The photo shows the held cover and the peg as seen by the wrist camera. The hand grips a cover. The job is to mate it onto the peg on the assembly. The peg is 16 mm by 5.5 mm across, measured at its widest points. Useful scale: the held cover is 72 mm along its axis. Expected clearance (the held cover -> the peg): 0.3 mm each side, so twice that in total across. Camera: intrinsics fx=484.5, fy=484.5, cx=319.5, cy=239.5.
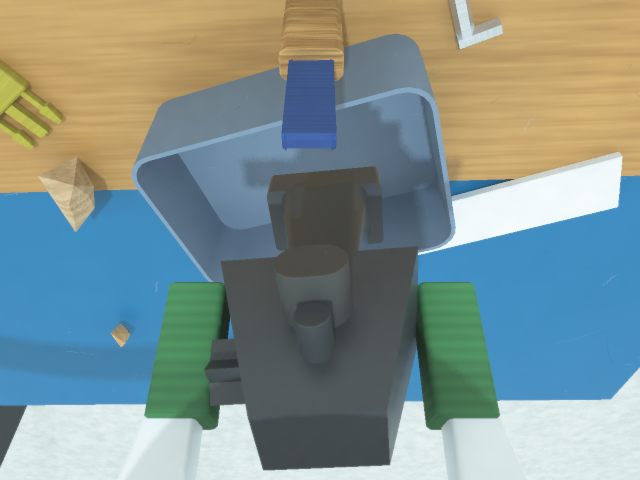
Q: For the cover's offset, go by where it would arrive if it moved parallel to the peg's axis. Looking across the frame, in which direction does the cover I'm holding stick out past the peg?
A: To the right.
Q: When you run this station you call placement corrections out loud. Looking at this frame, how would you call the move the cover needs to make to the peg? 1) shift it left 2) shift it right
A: 1
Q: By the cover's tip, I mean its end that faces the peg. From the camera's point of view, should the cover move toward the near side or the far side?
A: Toward the near side.
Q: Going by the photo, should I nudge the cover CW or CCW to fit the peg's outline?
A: Nudge it 6° CW.
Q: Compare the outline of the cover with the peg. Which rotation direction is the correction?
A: Clockwise
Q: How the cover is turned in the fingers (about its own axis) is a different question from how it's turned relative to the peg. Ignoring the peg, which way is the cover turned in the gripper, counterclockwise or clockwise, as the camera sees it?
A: It's turned counterclockwise in the gripper.
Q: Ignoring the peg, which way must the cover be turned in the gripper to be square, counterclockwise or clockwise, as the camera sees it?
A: It must be turned clockwise in the gripper.
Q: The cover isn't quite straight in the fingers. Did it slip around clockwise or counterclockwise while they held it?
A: It slipped around counterclockwise, 6 degrees.
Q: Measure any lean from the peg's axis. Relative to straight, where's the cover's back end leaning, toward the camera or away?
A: It's leaning toward the camera.
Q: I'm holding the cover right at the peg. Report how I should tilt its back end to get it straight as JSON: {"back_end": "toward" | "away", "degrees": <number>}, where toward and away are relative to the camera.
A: {"back_end": "away", "degrees": 14}
